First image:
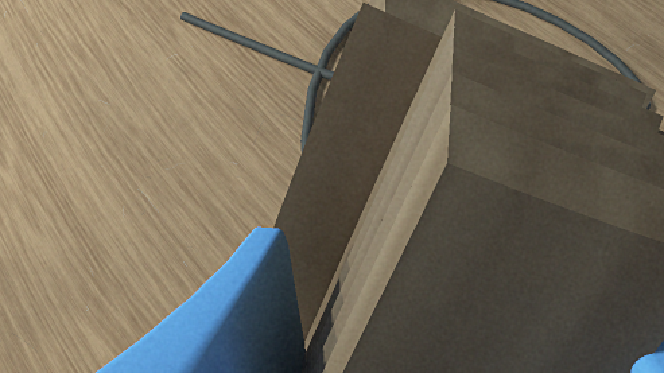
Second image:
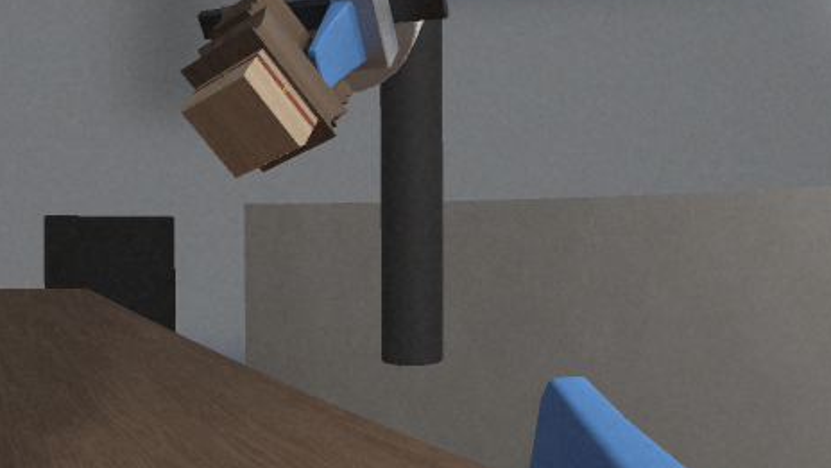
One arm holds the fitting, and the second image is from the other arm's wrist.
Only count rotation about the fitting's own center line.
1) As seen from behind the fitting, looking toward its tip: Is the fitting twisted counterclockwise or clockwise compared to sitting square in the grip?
clockwise

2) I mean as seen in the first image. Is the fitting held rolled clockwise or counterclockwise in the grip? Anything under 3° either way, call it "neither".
clockwise
